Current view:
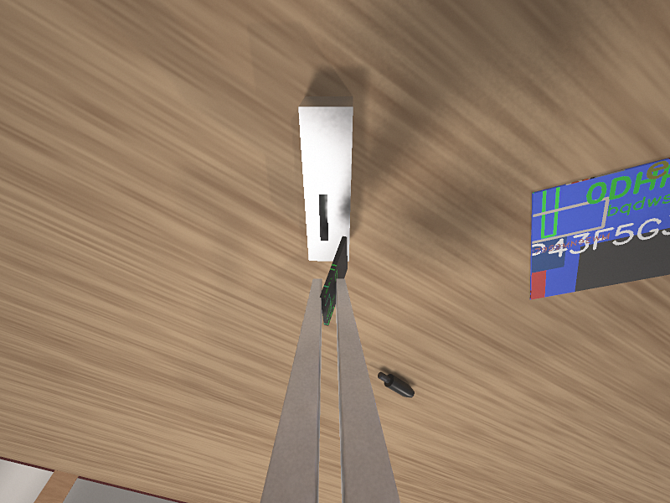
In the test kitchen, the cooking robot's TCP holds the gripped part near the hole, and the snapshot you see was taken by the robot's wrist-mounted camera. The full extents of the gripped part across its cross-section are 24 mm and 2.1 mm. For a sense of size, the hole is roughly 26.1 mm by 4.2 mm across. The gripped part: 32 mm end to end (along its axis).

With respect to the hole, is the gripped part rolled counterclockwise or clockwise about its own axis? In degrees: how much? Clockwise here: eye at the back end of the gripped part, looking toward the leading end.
0.6 deg clockwise

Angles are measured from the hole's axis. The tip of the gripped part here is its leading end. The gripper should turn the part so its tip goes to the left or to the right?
So the tip goes to the left.

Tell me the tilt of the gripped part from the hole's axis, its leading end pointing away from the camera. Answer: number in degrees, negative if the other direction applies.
-17.3

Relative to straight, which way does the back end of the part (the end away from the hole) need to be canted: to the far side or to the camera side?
Camera side

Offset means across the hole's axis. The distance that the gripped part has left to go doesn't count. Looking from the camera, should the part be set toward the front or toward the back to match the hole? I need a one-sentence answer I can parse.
It should be set toward the front.

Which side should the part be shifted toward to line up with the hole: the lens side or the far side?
the lens side

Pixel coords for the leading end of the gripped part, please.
(345, 252)

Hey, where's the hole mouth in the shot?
(323, 218)

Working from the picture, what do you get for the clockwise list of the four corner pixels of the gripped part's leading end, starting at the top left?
(342, 235), (347, 236), (347, 268), (343, 267)

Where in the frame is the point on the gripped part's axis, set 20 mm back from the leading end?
(332, 288)

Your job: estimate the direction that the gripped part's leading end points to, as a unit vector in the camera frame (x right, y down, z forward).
[0.29, -0.77, 0.57]

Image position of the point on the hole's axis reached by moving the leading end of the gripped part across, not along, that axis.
(321, 235)

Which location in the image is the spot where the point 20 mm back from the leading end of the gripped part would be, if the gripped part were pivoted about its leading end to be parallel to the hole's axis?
(344, 281)

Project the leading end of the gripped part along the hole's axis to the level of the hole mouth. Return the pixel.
(345, 235)
